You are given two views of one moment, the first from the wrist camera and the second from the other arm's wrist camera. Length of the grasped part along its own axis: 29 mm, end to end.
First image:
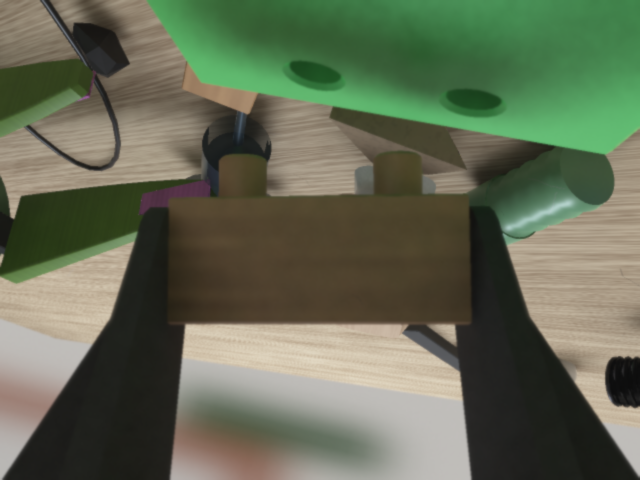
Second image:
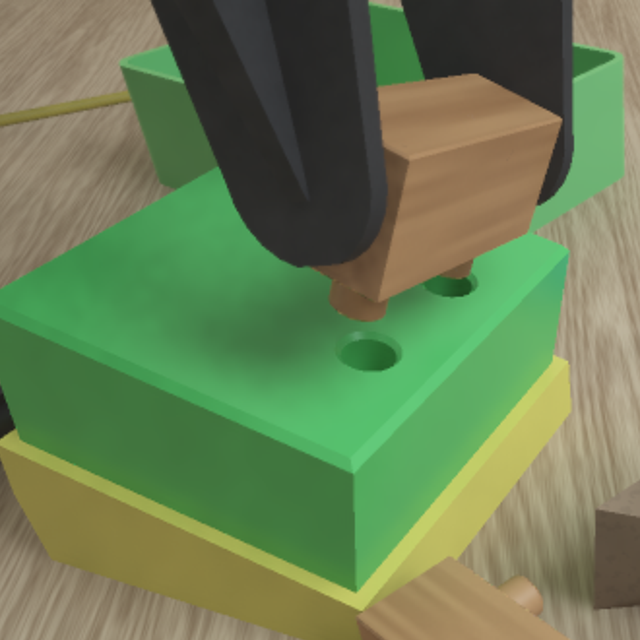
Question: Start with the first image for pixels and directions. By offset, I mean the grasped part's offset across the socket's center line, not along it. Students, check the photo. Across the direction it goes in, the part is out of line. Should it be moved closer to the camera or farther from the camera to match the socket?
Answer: Closer
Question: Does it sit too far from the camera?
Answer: Yes.
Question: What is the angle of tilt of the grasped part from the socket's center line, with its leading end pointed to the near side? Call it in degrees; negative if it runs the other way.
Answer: 4
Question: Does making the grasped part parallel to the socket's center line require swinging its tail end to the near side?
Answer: Yes
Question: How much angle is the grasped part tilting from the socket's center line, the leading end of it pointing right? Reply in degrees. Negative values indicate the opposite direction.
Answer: -13
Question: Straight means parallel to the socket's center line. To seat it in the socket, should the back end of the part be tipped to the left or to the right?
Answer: left
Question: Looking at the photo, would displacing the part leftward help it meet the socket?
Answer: No
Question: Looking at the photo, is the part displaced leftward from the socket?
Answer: Yes
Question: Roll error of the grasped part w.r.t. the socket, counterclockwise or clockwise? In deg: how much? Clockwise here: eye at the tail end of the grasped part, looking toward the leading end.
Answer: Clockwise, 2 degrees
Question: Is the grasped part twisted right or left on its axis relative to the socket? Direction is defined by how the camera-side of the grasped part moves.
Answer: Right
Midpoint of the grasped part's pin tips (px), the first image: (319, 156)
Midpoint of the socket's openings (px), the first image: (391, 90)
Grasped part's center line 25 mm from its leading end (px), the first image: (320, 300)
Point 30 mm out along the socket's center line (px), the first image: (354, 262)
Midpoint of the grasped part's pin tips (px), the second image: (404, 287)
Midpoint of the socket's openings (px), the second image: (410, 313)
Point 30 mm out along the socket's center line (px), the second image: (415, 149)
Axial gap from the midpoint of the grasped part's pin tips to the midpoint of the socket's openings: 12 mm
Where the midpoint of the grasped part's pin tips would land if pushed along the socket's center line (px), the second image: (402, 350)
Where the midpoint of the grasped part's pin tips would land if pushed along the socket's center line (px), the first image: (335, 90)
